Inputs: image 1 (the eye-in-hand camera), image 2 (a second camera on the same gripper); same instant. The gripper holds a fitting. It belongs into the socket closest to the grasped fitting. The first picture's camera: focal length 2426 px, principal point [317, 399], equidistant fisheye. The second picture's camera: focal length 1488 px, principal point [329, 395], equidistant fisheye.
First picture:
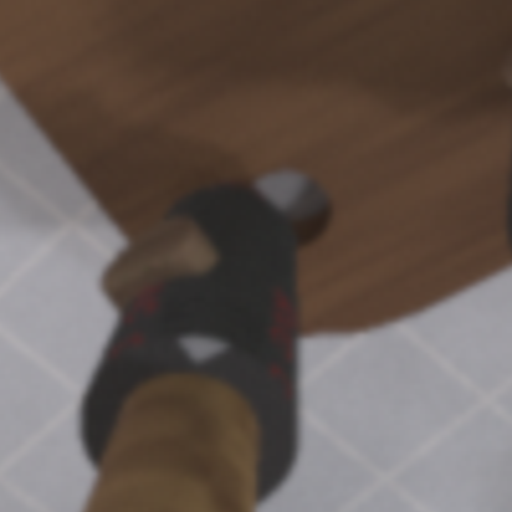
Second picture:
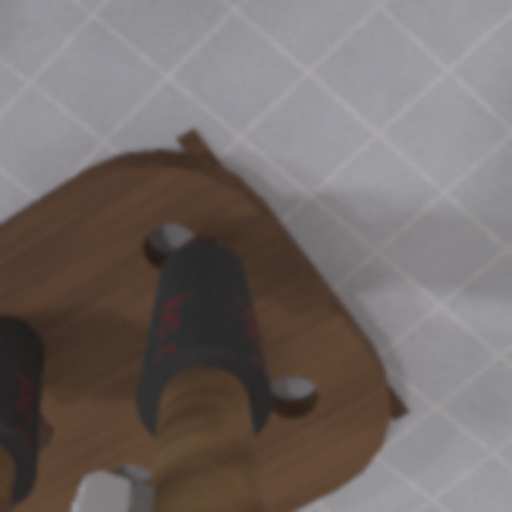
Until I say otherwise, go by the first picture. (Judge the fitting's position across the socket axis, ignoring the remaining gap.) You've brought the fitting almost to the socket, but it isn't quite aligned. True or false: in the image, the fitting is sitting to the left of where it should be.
True

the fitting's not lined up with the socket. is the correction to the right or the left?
to the right

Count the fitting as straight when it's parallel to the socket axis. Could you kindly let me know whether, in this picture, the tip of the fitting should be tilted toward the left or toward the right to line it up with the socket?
The tip should be tilted toward the left.
